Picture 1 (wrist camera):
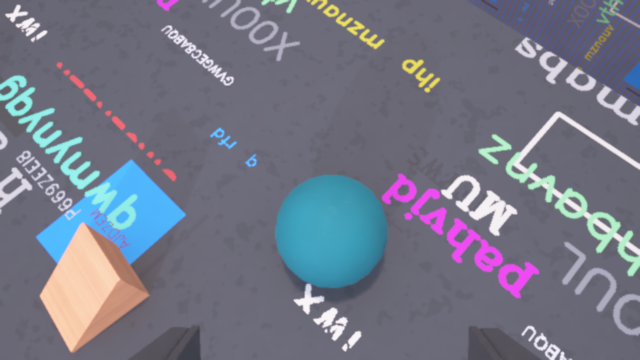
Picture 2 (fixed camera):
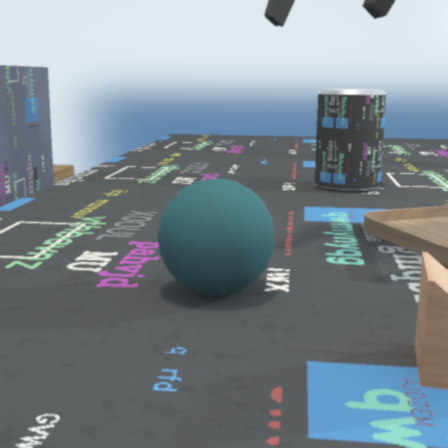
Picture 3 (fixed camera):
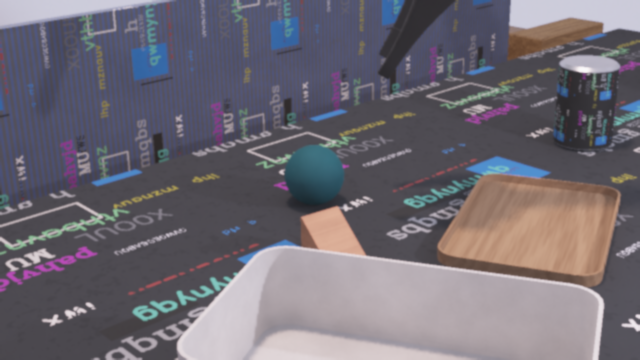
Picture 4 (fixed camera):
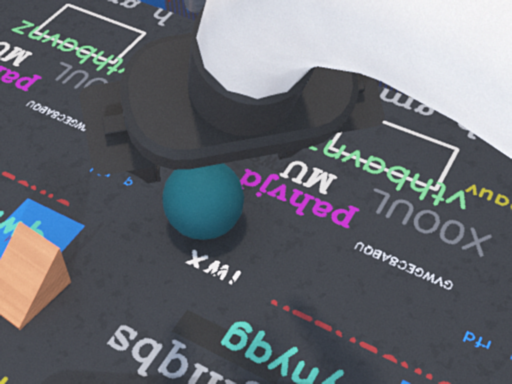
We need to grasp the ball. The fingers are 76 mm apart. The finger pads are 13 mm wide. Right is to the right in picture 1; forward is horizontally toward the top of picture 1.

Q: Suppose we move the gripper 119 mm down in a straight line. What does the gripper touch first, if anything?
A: Nothing
